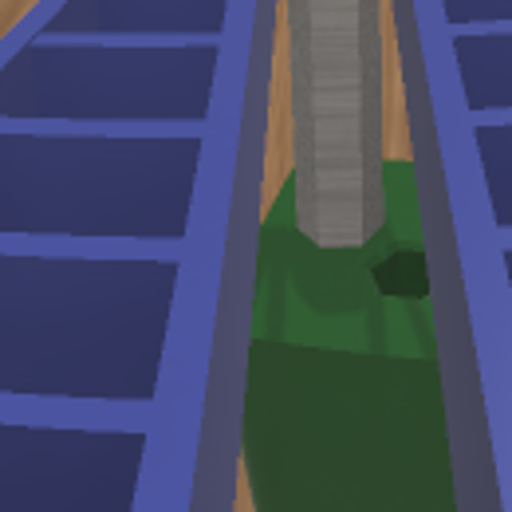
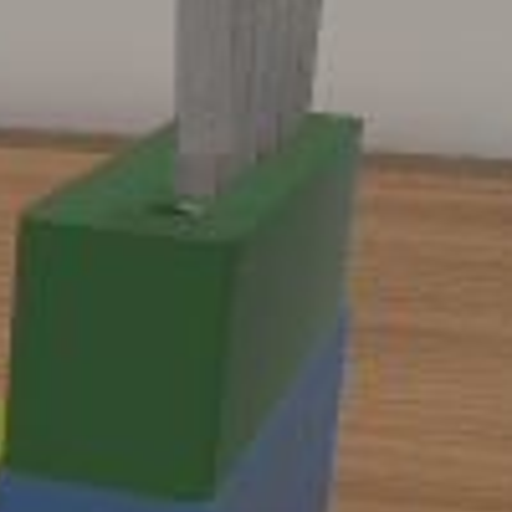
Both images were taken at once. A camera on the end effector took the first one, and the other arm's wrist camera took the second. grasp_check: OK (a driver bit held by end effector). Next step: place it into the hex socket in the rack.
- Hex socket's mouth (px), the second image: x=171, y=208
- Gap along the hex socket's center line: 9.5 mm
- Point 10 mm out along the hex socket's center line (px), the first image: x=404, y=198
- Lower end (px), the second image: x=203, y=156
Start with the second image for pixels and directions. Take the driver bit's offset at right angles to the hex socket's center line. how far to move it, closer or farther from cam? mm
farther, 6.4 mm
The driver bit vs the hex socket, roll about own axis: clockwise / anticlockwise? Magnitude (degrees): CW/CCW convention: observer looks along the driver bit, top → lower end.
Anticlockwise, 17.1°
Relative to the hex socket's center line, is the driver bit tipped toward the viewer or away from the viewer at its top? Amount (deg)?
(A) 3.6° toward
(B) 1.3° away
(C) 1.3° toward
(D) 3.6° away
D
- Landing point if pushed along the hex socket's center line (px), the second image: x=197, y=219
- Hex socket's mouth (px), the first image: x=410, y=268
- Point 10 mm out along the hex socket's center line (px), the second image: x=177, y=143
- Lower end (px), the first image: x=340, y=229
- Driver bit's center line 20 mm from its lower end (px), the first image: x=335, y=58
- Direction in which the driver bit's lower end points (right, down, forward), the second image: [0.04, 0.97, 0.22]
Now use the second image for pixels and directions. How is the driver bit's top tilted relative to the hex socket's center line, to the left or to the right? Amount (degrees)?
Left, 5.2°
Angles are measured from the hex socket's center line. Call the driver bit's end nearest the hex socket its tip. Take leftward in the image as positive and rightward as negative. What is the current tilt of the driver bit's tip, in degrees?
-5.2°
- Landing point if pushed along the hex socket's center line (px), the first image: x=348, y=295
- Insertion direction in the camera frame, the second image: [-0.03, 0.95, 0.29]
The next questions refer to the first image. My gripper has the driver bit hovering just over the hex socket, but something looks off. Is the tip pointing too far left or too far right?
Too far left.
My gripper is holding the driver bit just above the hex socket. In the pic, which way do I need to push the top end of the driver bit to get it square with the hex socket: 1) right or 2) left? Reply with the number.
2
